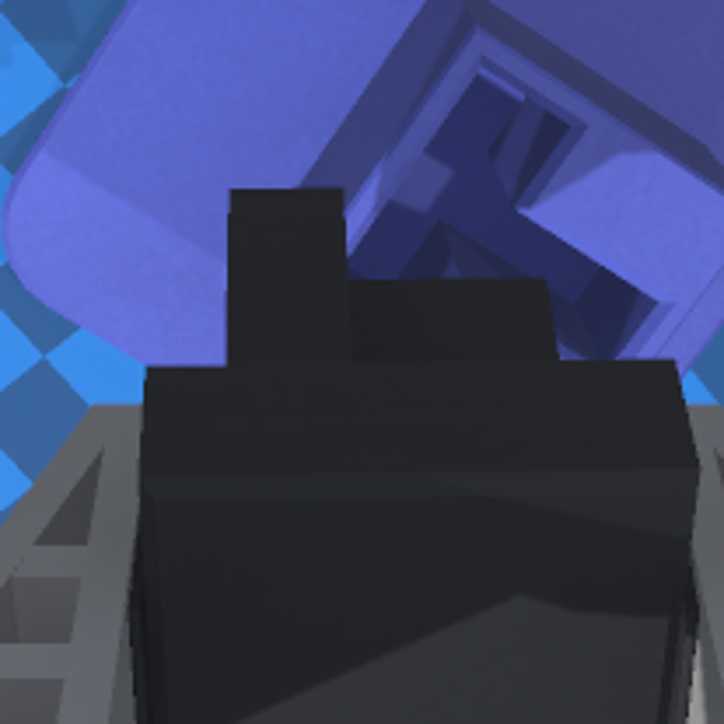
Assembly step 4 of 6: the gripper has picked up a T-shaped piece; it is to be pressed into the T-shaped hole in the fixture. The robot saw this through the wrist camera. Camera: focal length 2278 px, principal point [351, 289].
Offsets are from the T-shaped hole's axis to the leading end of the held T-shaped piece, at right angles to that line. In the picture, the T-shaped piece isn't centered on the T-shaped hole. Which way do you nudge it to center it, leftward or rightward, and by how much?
Rightward, 11 mm
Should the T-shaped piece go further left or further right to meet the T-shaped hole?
right
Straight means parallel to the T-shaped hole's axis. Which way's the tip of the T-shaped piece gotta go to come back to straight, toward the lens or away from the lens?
Away
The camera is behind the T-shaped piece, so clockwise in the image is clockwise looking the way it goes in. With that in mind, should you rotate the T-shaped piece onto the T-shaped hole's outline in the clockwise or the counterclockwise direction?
Rotate it in the clockwise direction.
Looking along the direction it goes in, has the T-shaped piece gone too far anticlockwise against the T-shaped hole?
Yes
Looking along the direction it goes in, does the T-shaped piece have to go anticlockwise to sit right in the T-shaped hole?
No
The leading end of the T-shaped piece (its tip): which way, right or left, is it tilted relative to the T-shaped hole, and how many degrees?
Right, 7°
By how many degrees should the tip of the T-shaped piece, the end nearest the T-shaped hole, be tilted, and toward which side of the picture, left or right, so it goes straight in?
7° to the left
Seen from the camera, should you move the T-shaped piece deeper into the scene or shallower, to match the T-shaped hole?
Deeper
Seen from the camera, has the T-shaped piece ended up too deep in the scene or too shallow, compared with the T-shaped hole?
Too shallow
